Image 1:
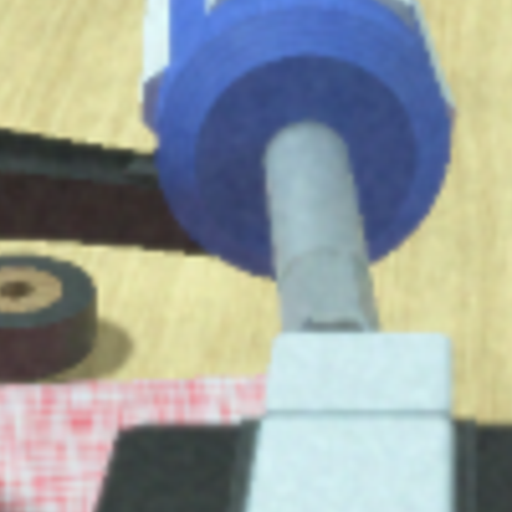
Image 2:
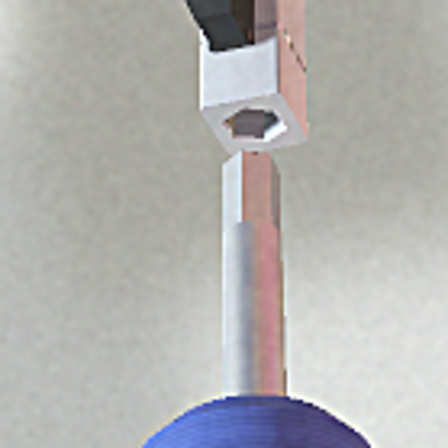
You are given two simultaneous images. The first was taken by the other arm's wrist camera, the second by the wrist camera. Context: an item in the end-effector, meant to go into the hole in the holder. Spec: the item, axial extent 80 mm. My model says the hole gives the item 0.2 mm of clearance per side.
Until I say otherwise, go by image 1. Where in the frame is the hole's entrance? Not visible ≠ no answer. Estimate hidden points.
(363, 405)
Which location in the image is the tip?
(335, 356)
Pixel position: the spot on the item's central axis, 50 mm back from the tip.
(296, 93)
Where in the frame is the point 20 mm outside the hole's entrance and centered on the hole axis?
(374, 258)
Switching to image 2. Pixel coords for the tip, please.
(250, 165)
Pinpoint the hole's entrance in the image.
(254, 125)
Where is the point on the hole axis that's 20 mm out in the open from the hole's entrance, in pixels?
(255, 281)
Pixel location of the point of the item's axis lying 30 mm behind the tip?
(254, 398)
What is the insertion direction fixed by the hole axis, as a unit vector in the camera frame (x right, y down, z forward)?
[-0.02, -0.92, 0.39]
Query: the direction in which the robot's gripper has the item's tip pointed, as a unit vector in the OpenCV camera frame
[-0.03, -0.87, 0.50]
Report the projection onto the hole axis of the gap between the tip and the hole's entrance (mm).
6.6 mm
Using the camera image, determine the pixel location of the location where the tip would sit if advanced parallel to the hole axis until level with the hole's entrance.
(250, 115)
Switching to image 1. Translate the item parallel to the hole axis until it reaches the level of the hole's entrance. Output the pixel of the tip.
(330, 409)
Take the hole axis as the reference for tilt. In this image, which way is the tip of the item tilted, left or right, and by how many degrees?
Right, 6 degrees
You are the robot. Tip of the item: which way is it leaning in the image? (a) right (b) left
a
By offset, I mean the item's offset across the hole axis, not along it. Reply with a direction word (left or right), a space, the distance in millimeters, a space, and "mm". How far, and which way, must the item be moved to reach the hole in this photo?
right 2.0 mm
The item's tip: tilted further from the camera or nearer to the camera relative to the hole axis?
Nearer
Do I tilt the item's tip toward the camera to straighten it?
No.
